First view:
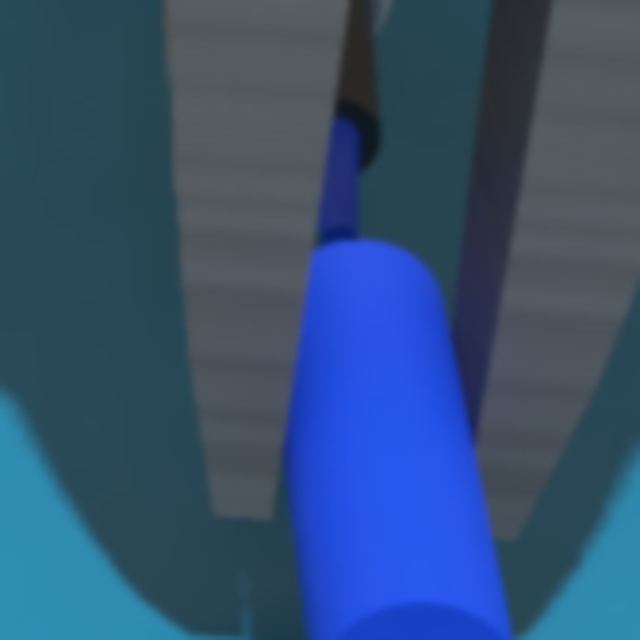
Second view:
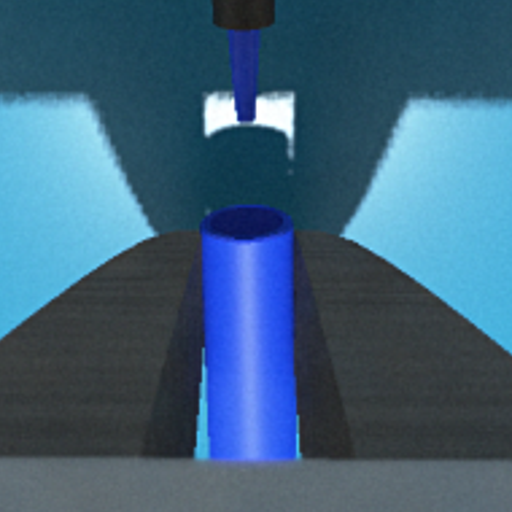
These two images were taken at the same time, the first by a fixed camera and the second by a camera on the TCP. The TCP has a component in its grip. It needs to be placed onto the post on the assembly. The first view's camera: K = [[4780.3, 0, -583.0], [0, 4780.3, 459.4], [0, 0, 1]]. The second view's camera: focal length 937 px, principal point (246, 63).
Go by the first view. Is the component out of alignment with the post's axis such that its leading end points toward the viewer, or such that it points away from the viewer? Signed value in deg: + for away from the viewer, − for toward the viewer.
5.6
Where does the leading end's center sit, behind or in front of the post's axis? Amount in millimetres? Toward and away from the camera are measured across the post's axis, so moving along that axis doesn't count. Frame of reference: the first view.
in front, 2 mm
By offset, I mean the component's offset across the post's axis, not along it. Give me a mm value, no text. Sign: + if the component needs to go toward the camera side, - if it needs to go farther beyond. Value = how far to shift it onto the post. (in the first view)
-2
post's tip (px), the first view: (339, 239)
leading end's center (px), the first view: (353, 316)
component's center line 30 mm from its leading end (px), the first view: (400, 588)
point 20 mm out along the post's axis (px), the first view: (359, 433)
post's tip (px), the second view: (245, 119)
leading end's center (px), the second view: (246, 221)
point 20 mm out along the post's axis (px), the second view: (248, 279)
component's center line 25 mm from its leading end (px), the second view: (251, 421)
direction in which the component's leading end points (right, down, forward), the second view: [-0.03, -0.97, -0.23]
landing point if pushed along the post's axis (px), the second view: (244, 127)
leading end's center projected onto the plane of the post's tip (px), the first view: (342, 209)
